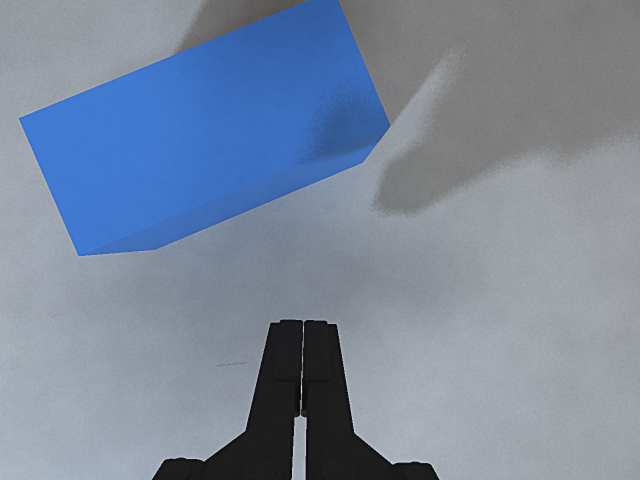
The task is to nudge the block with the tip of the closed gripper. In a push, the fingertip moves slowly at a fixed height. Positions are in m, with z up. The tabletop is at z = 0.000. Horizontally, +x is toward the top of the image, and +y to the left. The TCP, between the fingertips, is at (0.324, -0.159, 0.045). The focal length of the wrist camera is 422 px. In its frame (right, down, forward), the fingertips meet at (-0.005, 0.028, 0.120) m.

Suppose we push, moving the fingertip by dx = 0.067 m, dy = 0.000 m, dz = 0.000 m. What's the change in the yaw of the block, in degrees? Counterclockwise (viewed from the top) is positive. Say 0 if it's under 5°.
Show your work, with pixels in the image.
The push goes from (303, 338) to (303, 100).
In the image, it goes mostly up.
The center of mass is at (227, 145). Projected to the push's height, it's at (215, 131).
The push's line passes right of the center of mass.
Pushing up, right of the center of mass, turns it counterclockwise.
Answer: 30

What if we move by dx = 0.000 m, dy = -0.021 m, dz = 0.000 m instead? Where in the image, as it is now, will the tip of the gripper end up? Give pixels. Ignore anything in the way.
(376, 337)

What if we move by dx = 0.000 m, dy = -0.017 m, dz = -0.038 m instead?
(350, 313)
